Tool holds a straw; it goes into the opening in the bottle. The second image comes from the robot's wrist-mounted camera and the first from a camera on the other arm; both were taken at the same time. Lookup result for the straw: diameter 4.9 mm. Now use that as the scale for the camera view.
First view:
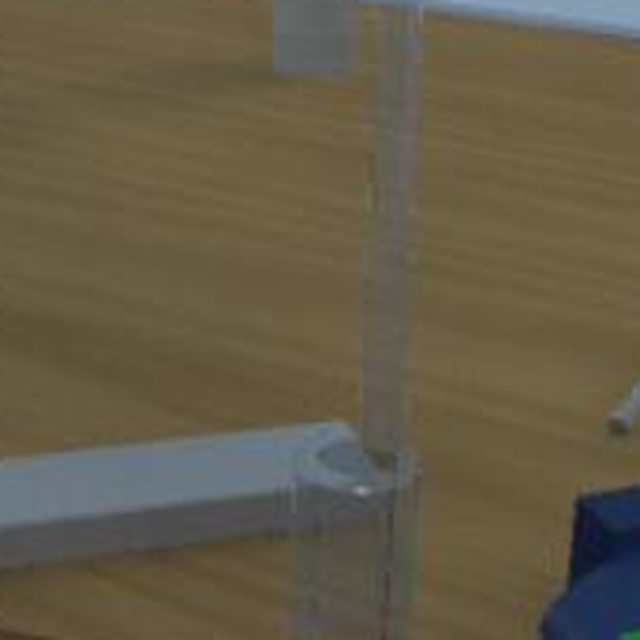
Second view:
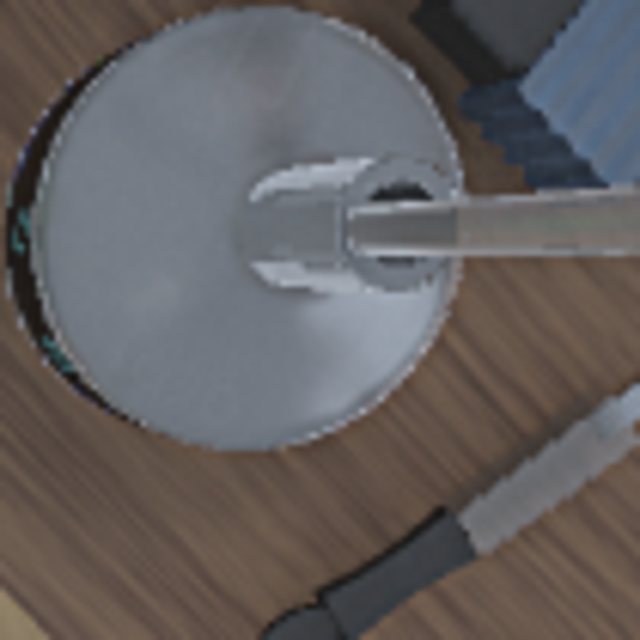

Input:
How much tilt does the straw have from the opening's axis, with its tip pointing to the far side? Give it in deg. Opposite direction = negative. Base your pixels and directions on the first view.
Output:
0
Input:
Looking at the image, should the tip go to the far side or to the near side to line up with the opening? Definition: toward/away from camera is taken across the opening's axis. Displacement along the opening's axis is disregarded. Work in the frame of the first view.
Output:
Near side
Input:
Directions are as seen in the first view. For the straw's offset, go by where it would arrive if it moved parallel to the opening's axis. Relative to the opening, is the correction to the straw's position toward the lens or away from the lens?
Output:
Toward the lens
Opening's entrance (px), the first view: (357, 457)
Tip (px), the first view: (383, 440)
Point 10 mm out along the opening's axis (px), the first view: (361, 370)
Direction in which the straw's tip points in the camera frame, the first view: [-0.02, 0.97, 0.26]
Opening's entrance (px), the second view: (400, 223)
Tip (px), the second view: (369, 229)
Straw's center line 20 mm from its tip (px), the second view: (459, 227)
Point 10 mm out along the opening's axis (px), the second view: (441, 221)
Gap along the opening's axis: 0.9 mm
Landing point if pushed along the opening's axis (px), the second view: (366, 229)
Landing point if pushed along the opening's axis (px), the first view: (382, 448)
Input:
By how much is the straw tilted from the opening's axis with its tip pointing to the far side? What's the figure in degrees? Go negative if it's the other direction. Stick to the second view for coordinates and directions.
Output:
-1
